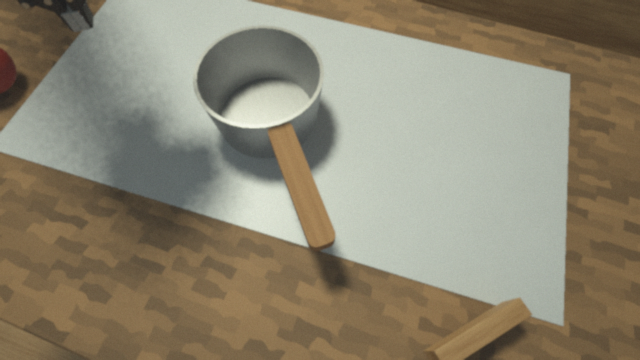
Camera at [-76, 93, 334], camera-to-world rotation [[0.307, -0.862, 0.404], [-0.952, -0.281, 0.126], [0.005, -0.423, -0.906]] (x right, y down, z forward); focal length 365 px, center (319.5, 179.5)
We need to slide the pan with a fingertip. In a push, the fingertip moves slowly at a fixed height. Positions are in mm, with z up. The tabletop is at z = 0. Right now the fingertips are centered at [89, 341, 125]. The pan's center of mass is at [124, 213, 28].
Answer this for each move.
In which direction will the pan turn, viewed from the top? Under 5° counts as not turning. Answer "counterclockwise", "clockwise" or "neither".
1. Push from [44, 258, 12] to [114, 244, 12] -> clockwise
